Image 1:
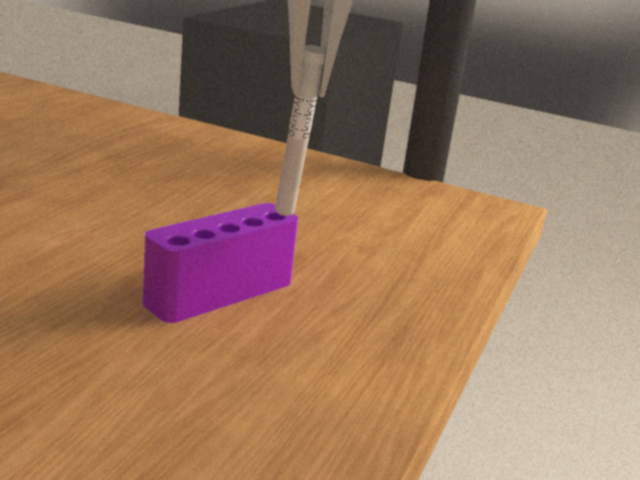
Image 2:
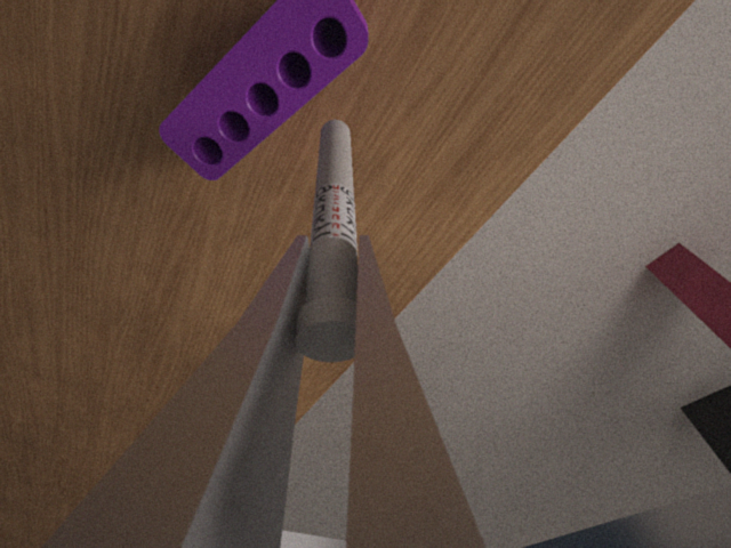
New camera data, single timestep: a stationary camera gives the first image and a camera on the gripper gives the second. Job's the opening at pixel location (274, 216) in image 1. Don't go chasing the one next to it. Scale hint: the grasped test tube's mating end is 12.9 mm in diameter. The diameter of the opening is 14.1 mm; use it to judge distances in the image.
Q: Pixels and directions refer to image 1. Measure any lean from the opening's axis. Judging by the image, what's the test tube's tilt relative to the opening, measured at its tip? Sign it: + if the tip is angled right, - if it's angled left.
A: -4°
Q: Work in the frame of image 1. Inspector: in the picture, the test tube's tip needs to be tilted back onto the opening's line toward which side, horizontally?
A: Right
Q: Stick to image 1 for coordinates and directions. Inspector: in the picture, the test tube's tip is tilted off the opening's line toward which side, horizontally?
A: Left
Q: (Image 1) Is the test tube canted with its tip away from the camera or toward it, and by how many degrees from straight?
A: Tip away from the camera, 5°
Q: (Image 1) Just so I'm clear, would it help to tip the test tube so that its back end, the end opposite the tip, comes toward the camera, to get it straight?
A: No
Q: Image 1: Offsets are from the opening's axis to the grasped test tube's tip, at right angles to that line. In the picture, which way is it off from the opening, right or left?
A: right
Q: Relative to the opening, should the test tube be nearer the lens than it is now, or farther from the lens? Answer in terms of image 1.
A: Farther
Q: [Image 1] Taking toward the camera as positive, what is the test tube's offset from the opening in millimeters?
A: 33 mm
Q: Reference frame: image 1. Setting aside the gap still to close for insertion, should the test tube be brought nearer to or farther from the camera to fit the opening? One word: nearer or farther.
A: farther
